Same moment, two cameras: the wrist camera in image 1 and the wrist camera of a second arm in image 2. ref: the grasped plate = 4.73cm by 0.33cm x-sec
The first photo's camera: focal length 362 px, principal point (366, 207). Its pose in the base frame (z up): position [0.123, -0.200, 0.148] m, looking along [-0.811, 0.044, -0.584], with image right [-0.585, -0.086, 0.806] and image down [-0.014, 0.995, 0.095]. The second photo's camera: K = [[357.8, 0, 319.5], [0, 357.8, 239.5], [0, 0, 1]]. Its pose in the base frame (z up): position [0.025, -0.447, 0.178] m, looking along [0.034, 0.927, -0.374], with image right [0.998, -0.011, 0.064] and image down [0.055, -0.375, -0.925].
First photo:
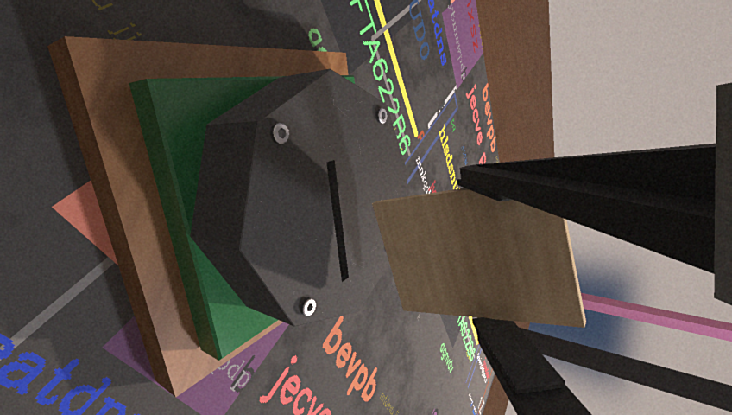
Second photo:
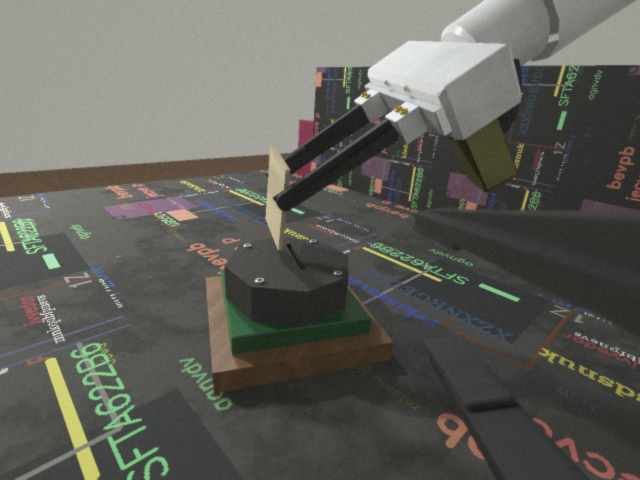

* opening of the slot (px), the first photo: (338, 223)
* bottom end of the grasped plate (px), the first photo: (389, 256)
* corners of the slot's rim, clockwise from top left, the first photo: (326, 162), (334, 159), (348, 277), (341, 282)
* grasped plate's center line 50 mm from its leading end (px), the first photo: (515, 254)
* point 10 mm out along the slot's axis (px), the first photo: (358, 226)
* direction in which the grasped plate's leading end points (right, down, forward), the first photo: [-0.76, 0.10, 0.64]
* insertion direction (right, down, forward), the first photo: [-0.81, -0.10, 0.58]
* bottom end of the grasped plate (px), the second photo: (273, 233)
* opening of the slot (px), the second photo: (295, 255)
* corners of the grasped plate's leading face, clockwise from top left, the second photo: (265, 218), (269, 218), (282, 250), (278, 250)
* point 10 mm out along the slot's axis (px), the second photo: (295, 244)
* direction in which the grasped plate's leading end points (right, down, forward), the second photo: [-0.14, 0.83, 0.55]
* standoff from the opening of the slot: 13 mm
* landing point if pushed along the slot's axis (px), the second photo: (273, 248)
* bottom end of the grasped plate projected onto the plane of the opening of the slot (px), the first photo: (364, 251)

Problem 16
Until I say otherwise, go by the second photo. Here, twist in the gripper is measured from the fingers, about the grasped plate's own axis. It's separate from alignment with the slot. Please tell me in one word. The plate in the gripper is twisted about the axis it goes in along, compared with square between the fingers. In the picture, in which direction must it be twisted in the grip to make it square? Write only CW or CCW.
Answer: CW

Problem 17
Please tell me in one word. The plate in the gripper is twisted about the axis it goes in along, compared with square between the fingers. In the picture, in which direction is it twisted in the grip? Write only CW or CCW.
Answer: CCW

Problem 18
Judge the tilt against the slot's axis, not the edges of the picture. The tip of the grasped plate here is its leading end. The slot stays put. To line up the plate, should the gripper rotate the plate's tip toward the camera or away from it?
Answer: Rotate the tip 12° toward the camera.

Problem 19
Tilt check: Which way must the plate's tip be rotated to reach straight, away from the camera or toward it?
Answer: The tip must be rotated 12° toward the camera.

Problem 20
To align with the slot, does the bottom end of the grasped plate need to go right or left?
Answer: right

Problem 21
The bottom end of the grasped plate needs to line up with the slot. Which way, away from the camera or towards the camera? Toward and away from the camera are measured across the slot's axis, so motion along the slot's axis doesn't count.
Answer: towards

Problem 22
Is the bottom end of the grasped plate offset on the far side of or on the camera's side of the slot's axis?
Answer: far side

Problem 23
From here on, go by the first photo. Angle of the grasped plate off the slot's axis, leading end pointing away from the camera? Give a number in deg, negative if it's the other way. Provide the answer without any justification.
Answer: 6

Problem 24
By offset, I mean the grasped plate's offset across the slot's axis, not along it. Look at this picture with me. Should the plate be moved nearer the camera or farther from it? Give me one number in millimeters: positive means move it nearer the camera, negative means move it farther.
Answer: +21 mm

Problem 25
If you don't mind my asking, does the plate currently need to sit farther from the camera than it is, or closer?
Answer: closer
